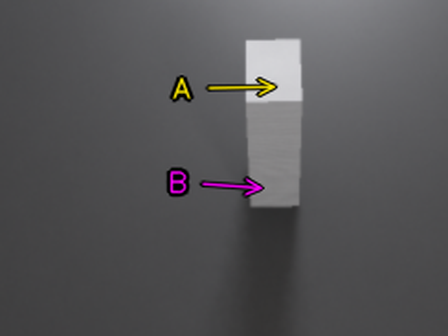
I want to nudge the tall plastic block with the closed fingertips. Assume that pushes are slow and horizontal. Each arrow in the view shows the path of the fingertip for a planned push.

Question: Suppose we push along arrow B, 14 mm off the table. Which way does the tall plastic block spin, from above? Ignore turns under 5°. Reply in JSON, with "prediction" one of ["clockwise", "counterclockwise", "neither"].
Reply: {"prediction": "counterclockwise"}
